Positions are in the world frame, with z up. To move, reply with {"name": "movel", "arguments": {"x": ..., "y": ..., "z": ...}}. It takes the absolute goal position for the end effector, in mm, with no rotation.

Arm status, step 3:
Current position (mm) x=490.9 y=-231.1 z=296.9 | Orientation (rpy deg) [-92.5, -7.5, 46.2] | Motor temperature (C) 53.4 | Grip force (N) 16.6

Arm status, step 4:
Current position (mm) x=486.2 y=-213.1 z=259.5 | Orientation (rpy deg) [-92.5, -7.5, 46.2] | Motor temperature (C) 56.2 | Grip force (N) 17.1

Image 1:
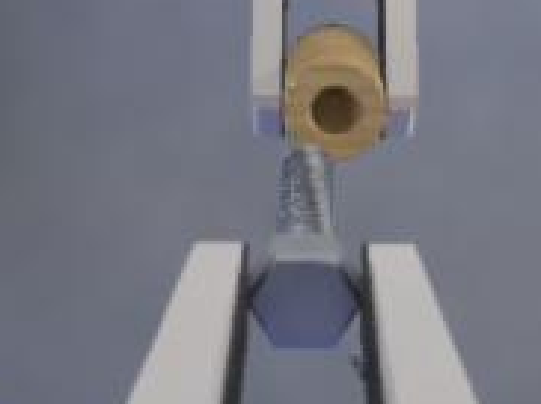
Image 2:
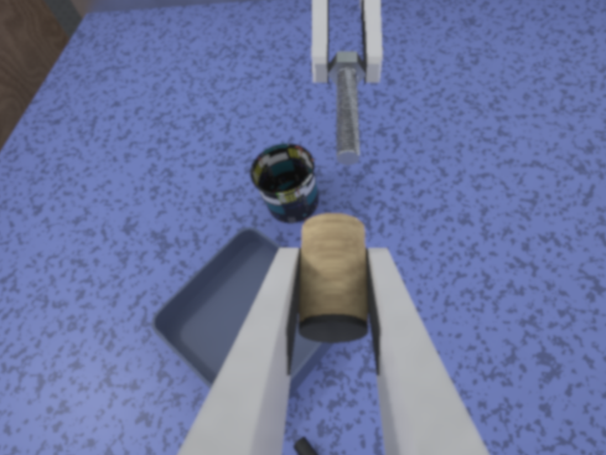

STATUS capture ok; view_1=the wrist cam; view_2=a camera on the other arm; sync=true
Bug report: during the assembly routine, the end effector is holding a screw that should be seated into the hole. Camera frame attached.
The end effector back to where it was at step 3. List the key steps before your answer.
Now at x=486.2 y=-213.1 z=259.5
Move by x=4.7 y=-18.0 z=37.4
x: 486.2 + 4.7 = 490.9
y: -213.1 - 18.0 = -231.1
z: 259.5 + 37.4 = 296.9
Answer: {"name": "movel", "arguments": {"x": 490.9, "y": -231.1, "z": 296.9}}
